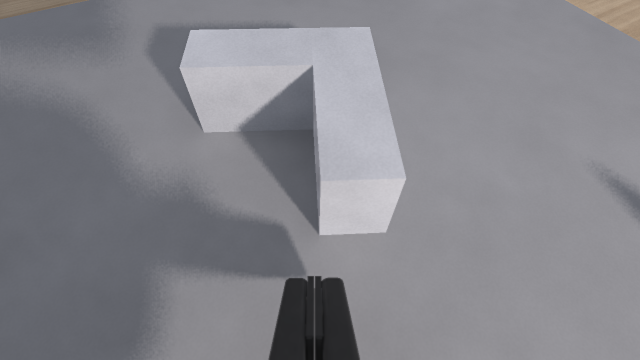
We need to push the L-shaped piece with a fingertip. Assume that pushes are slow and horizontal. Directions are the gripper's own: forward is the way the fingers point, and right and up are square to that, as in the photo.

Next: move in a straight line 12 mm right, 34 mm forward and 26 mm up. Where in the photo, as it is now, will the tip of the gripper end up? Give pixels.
[347, 173]

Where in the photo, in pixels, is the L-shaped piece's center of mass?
[308, 107]

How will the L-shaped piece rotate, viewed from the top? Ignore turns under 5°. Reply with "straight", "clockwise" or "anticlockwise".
anticlockwise
